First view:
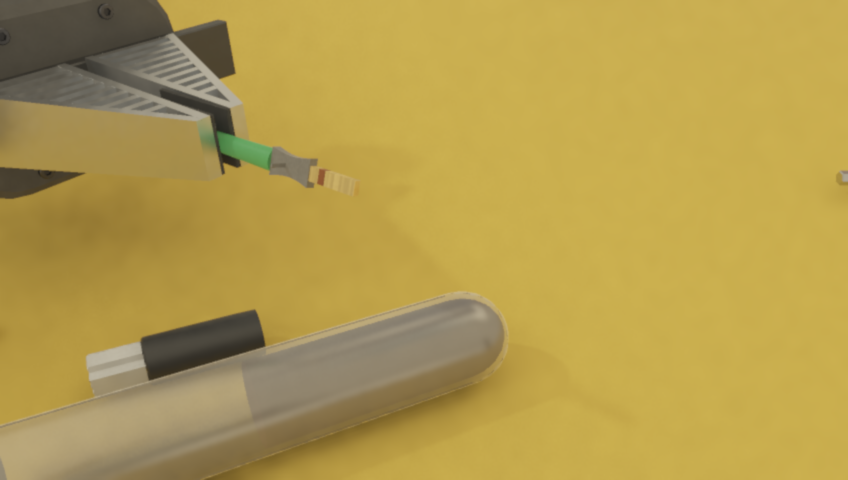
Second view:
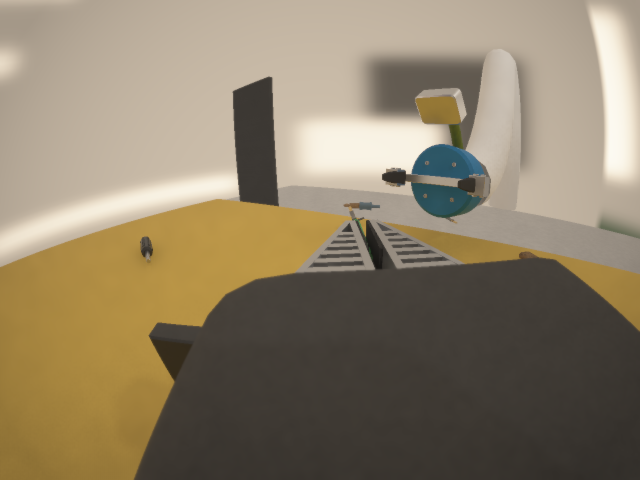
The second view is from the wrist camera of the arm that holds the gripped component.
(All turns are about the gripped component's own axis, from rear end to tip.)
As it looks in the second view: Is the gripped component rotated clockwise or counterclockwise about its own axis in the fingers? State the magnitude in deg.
counterclockwise, 20.7°
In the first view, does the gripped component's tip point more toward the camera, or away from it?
toward
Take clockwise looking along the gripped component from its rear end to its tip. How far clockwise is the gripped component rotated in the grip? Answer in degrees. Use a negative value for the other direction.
-20.7
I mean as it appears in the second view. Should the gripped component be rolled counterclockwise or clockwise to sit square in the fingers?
clockwise
